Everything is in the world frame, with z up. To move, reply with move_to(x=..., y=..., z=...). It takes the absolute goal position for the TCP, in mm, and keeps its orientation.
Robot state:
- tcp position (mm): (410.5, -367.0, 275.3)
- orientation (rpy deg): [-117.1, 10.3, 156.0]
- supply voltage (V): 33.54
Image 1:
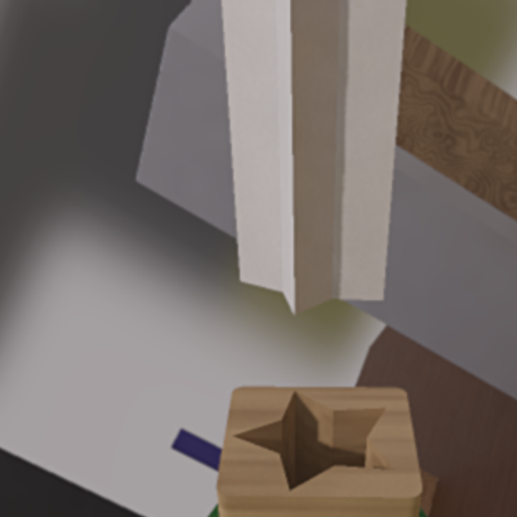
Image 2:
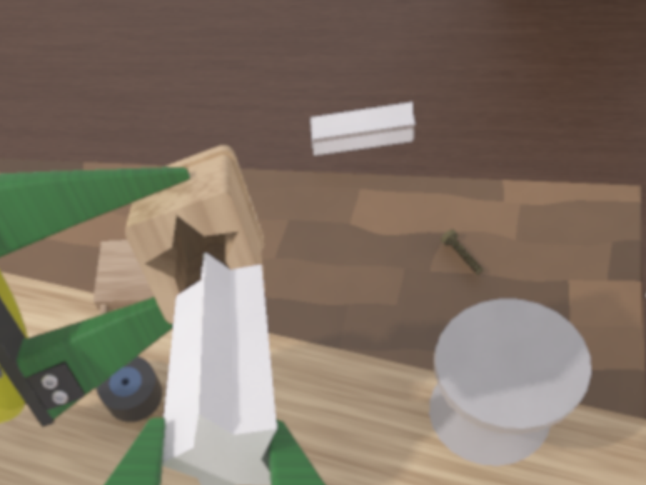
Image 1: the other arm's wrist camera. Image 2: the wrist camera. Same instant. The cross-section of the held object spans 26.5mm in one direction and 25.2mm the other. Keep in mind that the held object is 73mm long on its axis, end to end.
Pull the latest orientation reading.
[-117.1, 10.3, 156.0]
